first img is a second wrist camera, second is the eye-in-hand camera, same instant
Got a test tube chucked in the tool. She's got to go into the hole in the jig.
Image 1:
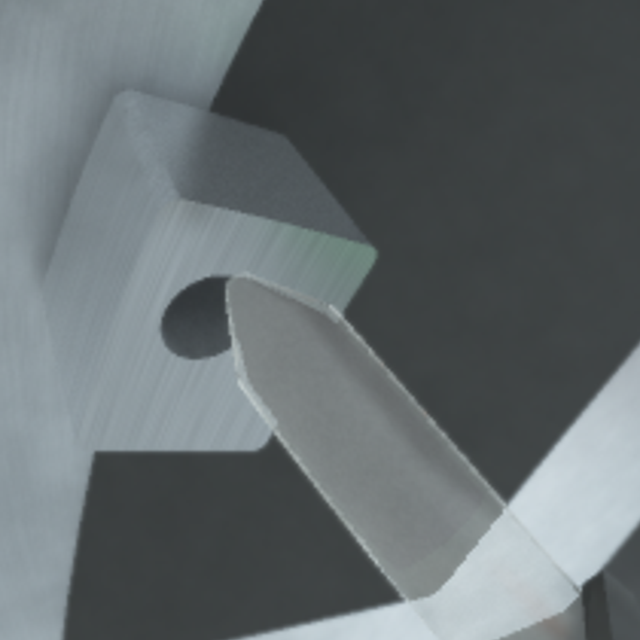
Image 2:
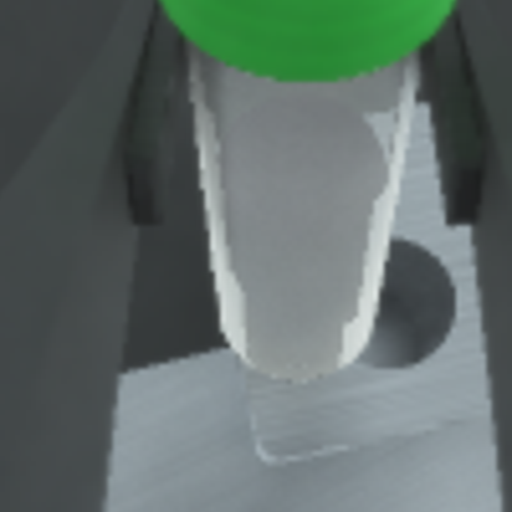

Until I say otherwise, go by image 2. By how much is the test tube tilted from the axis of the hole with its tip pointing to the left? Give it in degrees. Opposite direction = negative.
-1

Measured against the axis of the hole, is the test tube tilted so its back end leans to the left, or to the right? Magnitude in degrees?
Left, 1 degree
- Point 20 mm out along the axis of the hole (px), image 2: (404, 281)

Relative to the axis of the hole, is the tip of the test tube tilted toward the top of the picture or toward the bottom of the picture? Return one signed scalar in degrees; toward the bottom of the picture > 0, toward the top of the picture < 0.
13

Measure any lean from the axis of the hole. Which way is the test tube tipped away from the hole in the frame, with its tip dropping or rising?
dropping
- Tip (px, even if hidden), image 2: (295, 352)
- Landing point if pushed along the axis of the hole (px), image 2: (292, 362)
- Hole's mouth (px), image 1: (209, 318)

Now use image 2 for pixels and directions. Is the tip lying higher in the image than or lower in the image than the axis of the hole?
Lower

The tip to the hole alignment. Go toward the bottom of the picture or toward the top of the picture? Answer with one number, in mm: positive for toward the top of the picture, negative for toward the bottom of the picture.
9.3
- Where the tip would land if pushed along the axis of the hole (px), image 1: (217, 245)
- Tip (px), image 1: (237, 283)
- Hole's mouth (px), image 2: (389, 302)

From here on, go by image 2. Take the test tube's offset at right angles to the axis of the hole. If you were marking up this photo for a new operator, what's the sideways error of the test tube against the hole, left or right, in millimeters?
Left, 14.8 mm

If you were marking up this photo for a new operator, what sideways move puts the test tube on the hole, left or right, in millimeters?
Right, 14.8 mm
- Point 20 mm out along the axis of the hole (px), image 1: (240, 382)
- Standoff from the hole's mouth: 13.0 mm

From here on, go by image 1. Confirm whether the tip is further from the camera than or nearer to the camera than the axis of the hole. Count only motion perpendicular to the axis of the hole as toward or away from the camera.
Nearer

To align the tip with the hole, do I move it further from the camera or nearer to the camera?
Further
